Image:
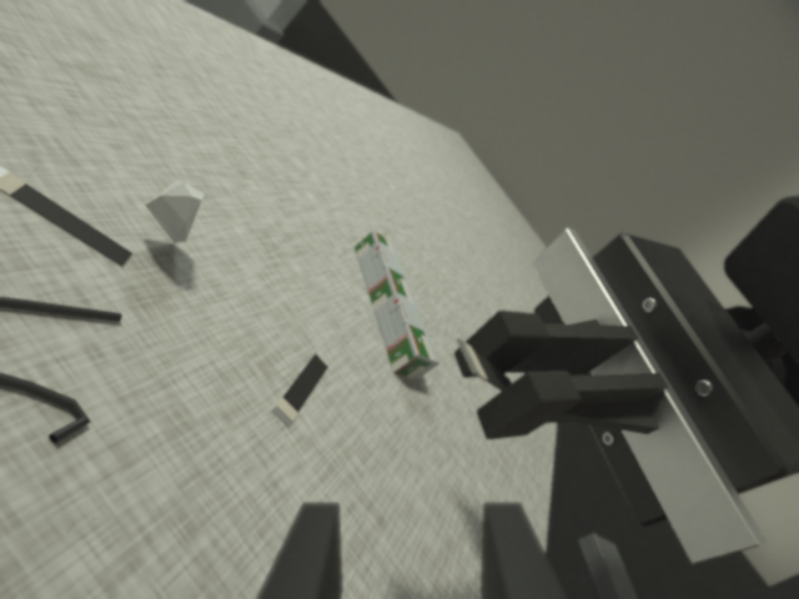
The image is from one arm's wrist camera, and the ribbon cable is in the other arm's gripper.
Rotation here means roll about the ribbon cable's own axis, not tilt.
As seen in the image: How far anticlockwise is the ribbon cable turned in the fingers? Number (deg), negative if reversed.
4

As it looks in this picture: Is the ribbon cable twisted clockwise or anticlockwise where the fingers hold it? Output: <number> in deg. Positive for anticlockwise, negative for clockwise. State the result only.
4

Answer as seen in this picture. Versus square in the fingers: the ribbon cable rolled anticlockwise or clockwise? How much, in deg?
anticlockwise, 4 degrees
